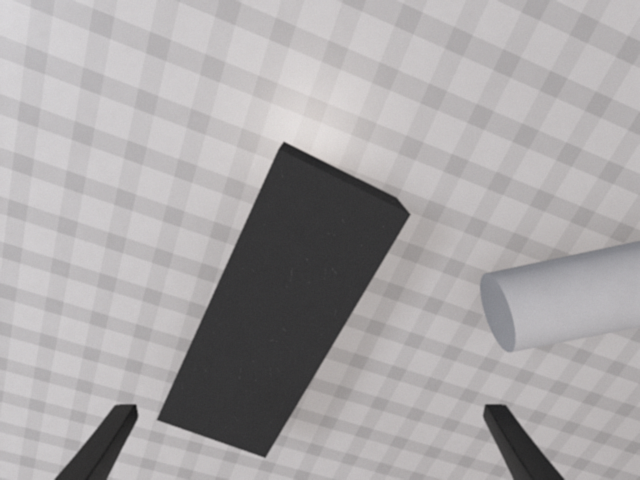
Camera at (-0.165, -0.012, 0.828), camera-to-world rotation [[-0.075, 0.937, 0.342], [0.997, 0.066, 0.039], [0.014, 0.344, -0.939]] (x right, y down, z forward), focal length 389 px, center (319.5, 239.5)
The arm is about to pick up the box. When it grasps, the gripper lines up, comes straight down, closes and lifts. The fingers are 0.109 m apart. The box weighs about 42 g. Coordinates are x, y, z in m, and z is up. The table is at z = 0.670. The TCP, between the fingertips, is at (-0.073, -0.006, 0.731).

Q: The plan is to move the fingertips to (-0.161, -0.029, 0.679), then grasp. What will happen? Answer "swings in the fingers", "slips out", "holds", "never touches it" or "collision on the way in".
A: never touches it
